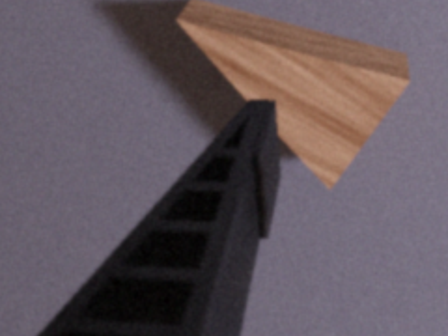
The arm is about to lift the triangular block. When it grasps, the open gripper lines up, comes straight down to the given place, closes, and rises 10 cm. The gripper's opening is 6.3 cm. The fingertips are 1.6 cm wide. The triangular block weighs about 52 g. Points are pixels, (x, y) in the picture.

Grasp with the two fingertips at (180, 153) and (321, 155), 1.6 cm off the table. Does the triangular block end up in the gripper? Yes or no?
No
